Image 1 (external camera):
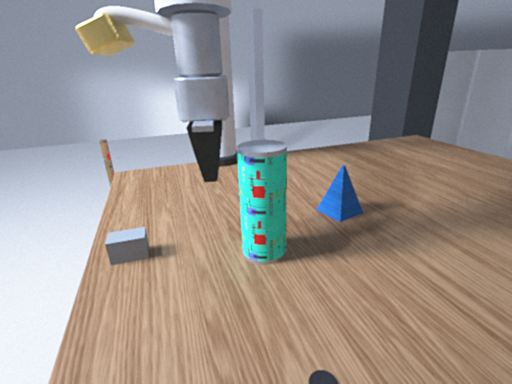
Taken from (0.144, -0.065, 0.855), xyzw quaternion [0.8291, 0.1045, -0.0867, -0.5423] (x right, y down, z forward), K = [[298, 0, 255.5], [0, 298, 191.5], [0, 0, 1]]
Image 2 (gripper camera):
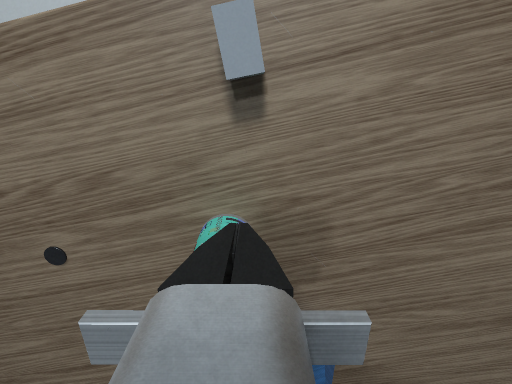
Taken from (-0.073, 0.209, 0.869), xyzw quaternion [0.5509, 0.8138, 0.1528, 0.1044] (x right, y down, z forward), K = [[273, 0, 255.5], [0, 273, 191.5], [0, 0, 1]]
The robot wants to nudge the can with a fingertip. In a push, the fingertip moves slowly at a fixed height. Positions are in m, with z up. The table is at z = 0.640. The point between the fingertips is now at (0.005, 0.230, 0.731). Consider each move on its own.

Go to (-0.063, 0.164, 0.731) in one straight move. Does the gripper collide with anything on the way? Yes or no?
No

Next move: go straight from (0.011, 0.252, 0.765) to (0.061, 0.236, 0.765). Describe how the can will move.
It starts to tip over.

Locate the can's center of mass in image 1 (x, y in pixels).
(263, 202)
